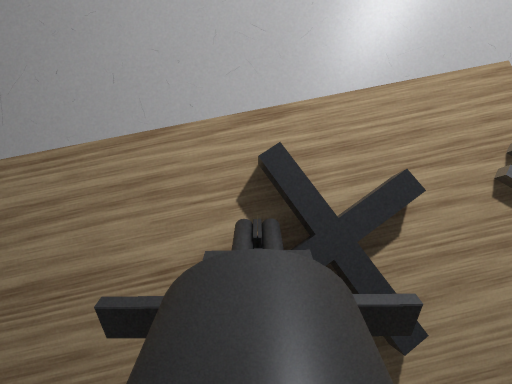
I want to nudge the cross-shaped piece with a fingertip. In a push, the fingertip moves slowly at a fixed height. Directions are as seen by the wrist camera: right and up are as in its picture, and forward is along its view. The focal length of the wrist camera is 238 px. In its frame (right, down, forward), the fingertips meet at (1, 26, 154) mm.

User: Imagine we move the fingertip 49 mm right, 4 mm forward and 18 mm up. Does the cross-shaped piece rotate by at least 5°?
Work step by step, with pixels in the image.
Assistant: The push goes from (257, 232) to (330, 203).
In the image, it goes mostly right.
The center of mass is at (332, 238).
The push's line passes above the center of mass.
Pushing right, above the center of mass, turns it clockwise.
Answer: Yes.
